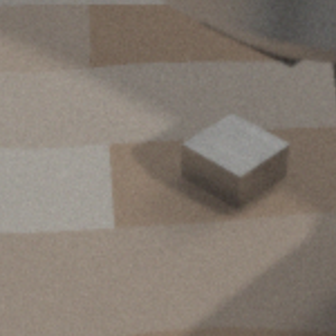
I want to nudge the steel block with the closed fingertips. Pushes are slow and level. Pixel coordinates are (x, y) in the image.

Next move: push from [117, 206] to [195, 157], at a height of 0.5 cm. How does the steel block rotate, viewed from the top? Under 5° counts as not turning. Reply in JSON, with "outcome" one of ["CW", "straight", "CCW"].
{"outcome": "CW"}
